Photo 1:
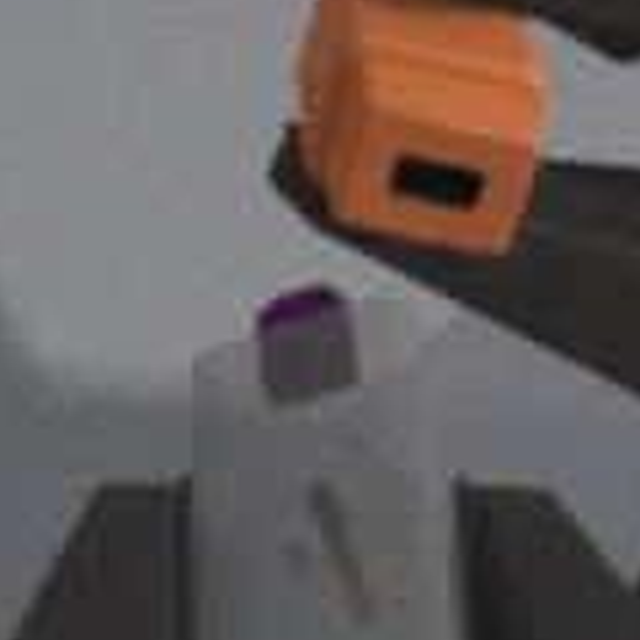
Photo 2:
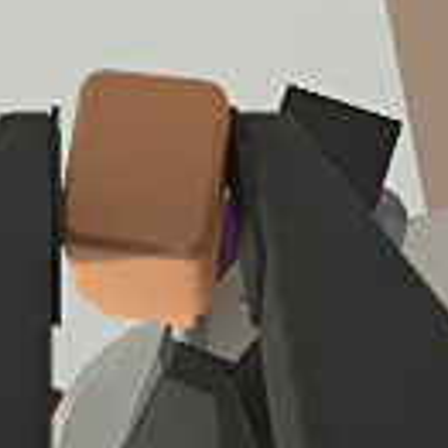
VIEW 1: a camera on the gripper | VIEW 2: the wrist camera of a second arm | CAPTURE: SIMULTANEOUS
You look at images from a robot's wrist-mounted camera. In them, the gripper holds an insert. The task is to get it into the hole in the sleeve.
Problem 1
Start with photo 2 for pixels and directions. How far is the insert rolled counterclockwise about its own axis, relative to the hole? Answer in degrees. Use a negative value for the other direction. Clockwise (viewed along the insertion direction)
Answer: 33
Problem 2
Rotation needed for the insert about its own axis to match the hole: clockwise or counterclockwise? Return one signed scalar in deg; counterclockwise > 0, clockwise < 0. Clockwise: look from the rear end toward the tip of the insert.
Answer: -33
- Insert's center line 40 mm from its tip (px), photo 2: (223, 328)
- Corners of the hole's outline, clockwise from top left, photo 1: (399, 154), (486, 173), (473, 211), (386, 192)
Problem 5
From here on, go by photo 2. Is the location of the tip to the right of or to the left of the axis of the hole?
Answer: Right
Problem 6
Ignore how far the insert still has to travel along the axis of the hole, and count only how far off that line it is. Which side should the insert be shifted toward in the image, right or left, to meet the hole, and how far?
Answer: Left, 6.9 mm
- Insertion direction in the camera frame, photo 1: [0.01, -0.51, 0.86]
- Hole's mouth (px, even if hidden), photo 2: (155, 256)
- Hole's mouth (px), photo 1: (436, 183)
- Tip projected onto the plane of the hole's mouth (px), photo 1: (296, 226)
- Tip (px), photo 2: (223, 215)
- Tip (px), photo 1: (302, 299)
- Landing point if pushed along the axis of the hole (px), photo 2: (223, 179)
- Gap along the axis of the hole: 9.8 mm
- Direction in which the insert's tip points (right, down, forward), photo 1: [0.01, -0.51, 0.86]
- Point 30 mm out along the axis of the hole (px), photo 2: (165, 345)
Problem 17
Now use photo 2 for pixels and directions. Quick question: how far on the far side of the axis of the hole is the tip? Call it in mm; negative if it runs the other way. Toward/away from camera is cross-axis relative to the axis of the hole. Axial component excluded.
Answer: 7.4
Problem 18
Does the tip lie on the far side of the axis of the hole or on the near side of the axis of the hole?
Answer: Far side
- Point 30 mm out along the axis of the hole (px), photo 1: (485, 430)
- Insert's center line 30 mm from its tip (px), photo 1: (326, 582)
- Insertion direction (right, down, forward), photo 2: [-0.10, -0.52, -0.85]
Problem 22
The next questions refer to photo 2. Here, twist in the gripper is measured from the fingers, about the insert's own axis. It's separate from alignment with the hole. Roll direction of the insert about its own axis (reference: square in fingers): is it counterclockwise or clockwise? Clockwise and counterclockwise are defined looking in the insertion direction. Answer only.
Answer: Counterclockwise
